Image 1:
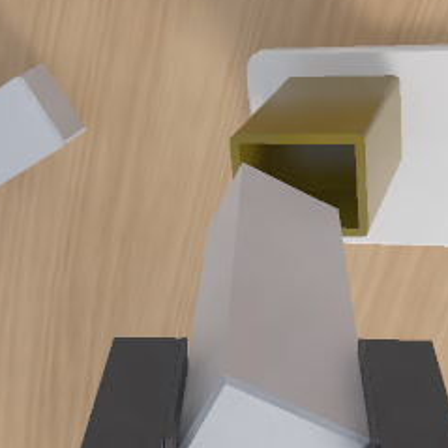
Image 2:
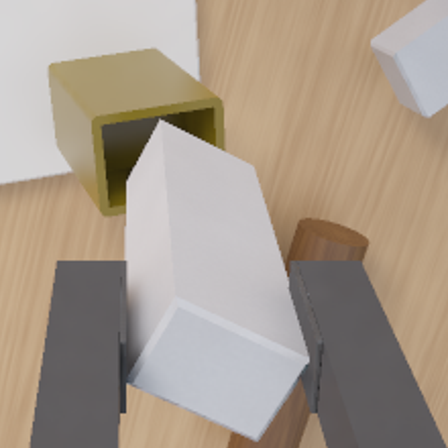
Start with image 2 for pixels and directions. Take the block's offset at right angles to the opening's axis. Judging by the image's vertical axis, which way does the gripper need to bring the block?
Down
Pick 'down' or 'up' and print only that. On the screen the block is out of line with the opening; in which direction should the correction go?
down
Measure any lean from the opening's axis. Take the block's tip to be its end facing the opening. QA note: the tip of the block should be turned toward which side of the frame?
Left
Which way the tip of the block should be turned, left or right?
It should be turned to the left.
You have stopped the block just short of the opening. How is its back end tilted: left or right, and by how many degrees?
Left, 15°
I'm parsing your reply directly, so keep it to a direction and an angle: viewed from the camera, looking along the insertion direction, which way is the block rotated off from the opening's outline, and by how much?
clockwise 32°
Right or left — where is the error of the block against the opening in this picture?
Right
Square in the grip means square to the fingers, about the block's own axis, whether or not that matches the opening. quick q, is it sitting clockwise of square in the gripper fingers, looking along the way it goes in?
yes
